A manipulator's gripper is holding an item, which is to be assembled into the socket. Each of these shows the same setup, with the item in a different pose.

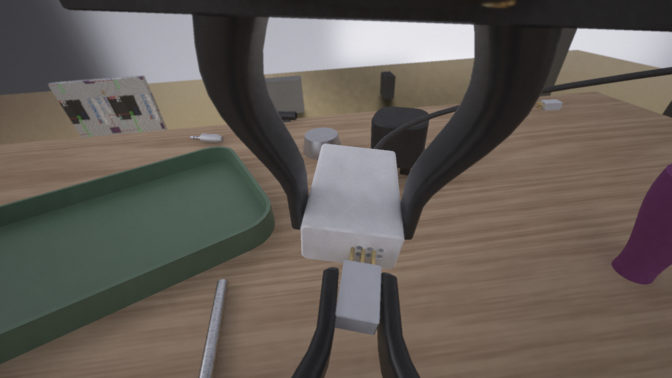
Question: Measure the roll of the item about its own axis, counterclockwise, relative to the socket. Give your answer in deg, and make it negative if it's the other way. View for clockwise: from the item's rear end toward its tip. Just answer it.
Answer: 0
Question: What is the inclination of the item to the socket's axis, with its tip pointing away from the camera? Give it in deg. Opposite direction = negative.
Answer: 0
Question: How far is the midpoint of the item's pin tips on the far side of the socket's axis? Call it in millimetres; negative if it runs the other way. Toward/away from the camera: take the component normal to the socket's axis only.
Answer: -0.5
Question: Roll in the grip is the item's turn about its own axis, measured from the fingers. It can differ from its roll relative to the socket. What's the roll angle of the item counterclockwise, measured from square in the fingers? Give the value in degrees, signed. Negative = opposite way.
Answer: 0
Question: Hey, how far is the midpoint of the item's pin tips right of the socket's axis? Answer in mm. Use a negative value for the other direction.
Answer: -2.2
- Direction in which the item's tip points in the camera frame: [0.16, -0.65, 0.74]
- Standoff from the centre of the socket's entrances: 0.6 mm

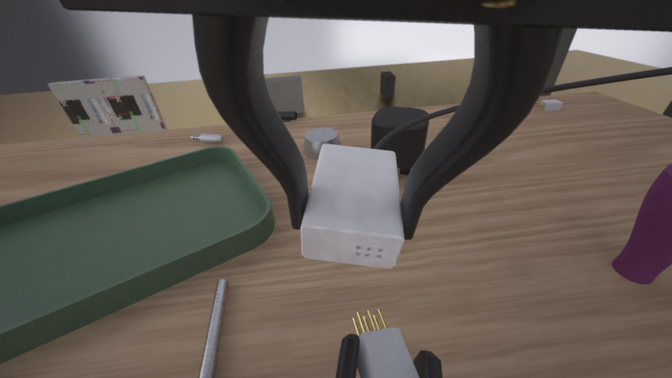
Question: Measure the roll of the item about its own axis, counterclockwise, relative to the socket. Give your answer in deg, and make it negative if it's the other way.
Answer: -15
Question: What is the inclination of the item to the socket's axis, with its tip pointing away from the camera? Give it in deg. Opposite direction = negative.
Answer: -3
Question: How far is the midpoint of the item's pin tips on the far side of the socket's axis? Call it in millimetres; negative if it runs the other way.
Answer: 3.9
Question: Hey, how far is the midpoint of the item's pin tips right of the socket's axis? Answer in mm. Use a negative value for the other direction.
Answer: -0.4
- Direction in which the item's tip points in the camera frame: [-0.26, -0.66, 0.71]
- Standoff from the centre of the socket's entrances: 18.7 mm

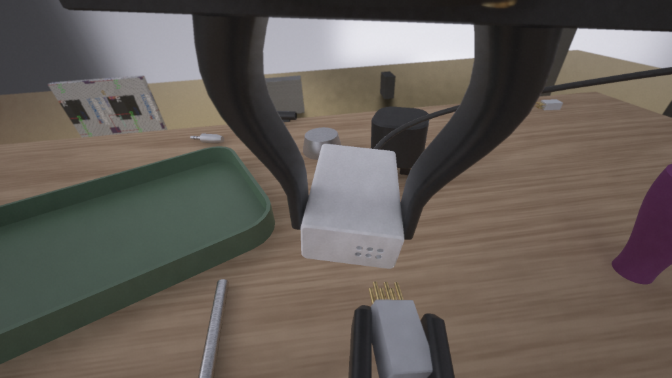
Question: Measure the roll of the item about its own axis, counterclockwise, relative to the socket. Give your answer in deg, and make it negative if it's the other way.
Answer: -12
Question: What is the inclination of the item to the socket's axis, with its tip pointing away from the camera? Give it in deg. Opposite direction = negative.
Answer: -2
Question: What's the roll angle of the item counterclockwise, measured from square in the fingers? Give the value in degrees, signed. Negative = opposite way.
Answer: -13
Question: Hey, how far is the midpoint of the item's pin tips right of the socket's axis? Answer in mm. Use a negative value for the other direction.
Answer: 4.4
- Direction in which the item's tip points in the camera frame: [-0.12, -0.66, 0.74]
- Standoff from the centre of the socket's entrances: 11.5 mm

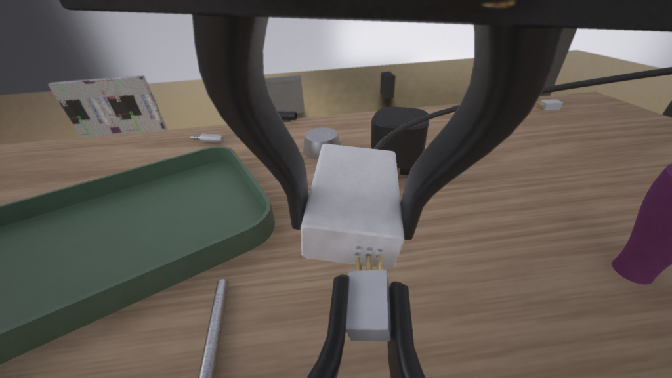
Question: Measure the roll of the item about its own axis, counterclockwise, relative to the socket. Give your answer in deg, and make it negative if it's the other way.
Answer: 18
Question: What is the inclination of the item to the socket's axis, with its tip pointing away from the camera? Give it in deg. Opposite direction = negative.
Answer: 0
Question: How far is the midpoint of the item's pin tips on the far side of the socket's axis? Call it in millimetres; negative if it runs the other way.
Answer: 1.4
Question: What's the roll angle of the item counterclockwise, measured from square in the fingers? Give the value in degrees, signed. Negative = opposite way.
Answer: 18
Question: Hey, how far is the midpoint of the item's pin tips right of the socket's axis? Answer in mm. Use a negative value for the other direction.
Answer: 0.2
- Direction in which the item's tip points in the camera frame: [0.11, -0.66, 0.74]
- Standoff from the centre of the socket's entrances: 1.9 mm

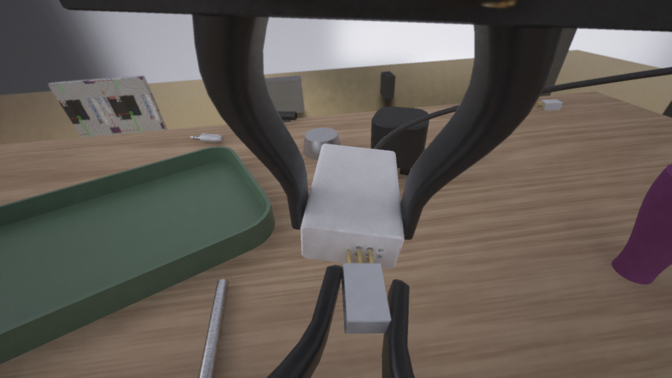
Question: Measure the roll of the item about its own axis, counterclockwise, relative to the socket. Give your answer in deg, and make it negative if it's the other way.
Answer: 0
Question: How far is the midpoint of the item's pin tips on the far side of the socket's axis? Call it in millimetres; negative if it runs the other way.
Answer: -0.6
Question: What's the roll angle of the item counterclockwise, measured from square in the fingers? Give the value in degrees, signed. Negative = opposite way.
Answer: 0
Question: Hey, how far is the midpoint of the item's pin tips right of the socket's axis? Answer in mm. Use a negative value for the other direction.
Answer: -3.5
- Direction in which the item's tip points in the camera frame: [-0.03, -0.66, 0.75]
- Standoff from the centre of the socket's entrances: 1.0 mm

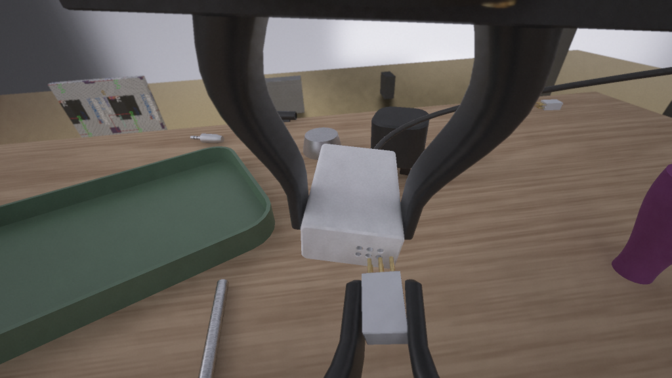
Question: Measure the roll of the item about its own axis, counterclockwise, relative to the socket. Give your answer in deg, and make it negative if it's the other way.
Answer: 17
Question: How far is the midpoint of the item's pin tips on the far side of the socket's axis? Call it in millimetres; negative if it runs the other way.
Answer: 0.9
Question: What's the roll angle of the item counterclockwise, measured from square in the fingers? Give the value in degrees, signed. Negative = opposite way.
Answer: -1
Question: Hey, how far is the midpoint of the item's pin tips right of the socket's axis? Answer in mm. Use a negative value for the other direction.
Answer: 3.8
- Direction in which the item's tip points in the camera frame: [0.06, -0.66, 0.75]
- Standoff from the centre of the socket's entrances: 2.6 mm

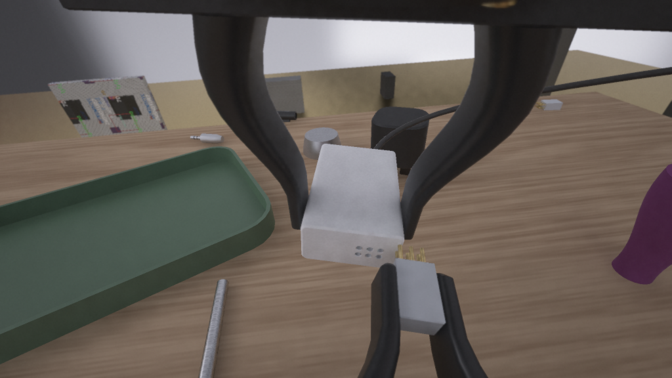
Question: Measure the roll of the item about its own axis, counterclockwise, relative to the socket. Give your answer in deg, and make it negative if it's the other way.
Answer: -2
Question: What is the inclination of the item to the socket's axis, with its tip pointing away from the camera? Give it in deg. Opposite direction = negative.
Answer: 0
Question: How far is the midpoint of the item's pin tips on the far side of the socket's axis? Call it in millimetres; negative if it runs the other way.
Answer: -1.3
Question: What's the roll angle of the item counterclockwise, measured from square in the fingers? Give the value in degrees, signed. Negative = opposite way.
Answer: 4
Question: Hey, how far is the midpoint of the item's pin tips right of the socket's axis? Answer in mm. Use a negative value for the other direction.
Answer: 12.9
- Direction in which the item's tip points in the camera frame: [0.11, -0.66, 0.74]
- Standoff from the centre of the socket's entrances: 0.2 mm
